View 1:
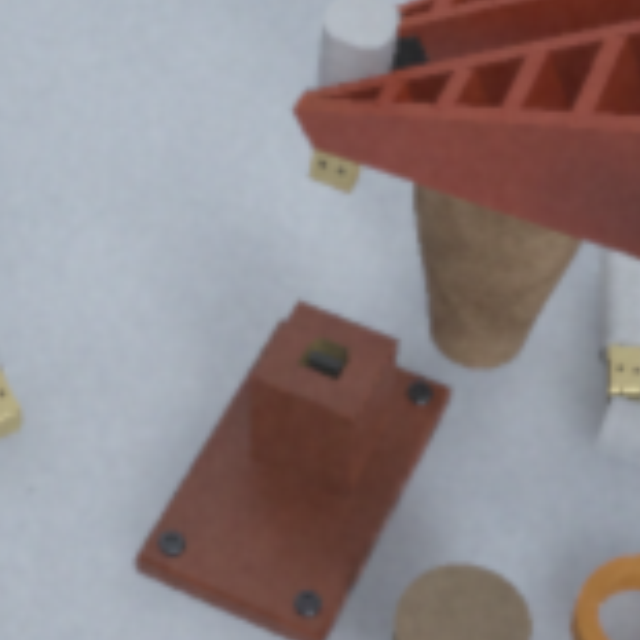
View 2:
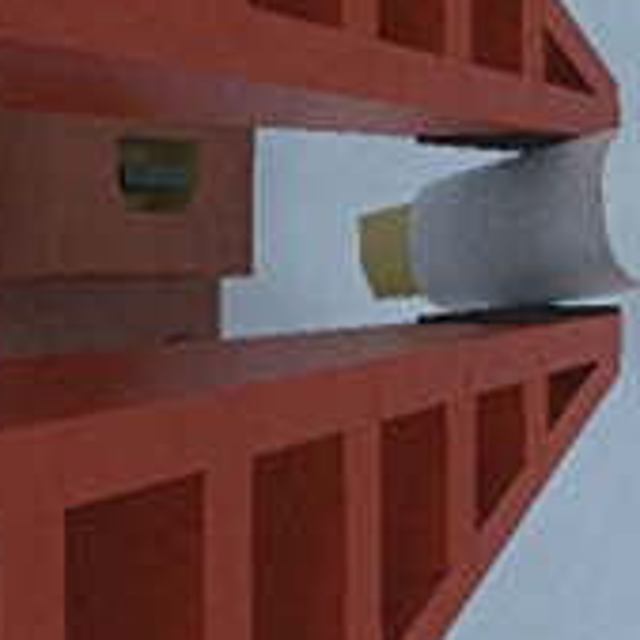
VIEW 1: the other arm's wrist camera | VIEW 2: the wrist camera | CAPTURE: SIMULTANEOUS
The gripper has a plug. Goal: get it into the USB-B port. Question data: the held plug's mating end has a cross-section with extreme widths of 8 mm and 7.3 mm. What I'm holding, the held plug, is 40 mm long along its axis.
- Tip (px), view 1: [336, 172]
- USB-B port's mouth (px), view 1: [326, 357]
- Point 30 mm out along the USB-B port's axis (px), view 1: [334, 259]
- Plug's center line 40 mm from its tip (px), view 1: [361, 20]
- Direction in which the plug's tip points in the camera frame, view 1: [-0.09, 0.56, 0.82]
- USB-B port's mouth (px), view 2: [158, 174]
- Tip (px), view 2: [401, 257]
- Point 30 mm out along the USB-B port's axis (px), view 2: [294, 150]
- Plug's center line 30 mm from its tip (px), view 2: [589, 220]
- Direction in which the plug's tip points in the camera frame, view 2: [-0.61, 0.12, 0.78]
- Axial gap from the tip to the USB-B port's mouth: 41 mm
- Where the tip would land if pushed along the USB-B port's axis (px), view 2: [200, 271]
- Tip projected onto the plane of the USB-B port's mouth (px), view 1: [326, 311]
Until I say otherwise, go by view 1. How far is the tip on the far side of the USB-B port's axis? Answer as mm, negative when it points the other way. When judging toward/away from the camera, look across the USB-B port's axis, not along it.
11
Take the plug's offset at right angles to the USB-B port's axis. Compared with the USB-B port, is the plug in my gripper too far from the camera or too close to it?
It's too far from the camera.
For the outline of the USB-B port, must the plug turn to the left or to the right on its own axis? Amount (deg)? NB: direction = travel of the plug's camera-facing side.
Left, 2 degrees
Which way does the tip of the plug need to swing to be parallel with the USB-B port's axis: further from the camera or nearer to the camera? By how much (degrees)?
Nearer, 4 degrees
